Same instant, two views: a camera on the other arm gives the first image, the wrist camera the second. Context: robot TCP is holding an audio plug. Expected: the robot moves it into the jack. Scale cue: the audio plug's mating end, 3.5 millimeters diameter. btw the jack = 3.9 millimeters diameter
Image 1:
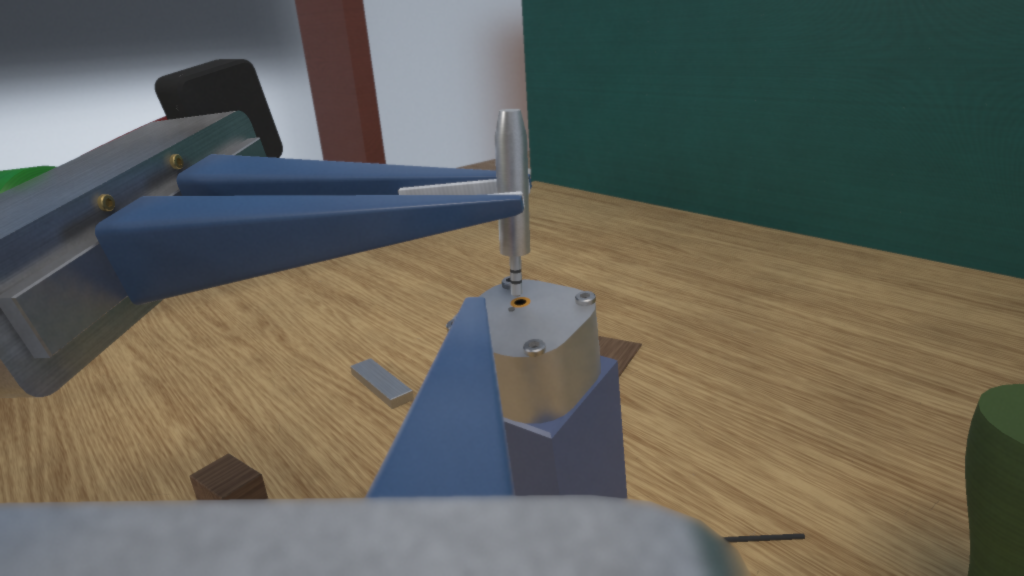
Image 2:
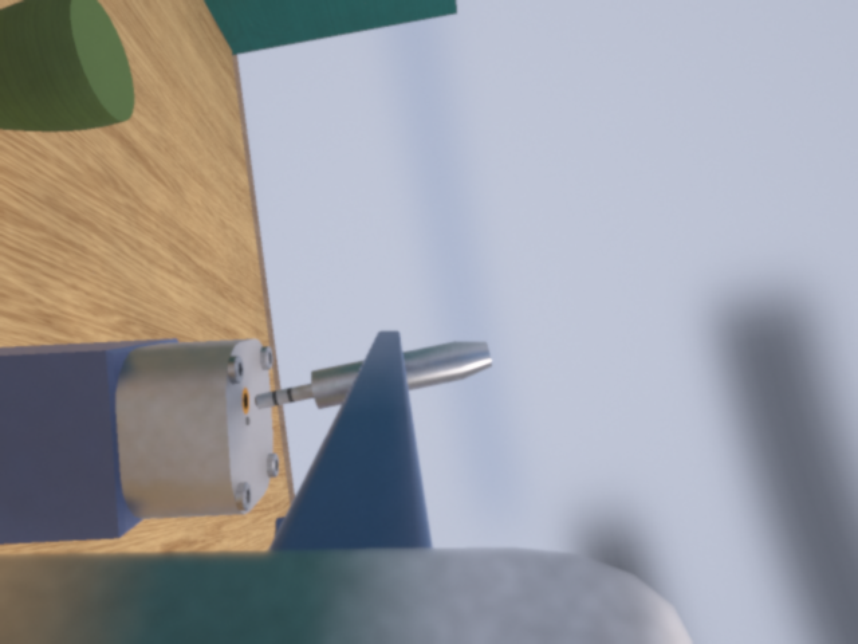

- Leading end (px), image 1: [516, 294]
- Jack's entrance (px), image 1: [520, 302]
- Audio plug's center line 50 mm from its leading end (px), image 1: [510, 127]
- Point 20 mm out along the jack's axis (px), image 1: [511, 243]
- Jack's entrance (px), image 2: [245, 400]
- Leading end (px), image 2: [256, 402]
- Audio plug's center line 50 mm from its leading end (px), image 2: [468, 358]
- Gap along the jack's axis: 3 mm
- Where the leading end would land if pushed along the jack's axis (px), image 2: [244, 402]
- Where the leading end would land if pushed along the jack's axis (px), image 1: [517, 302]
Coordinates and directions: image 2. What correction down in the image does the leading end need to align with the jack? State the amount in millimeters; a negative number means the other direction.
0
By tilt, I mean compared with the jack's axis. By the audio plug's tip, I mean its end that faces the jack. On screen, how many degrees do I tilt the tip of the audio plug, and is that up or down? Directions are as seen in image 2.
9°, up
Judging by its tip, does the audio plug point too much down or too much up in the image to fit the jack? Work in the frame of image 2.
down
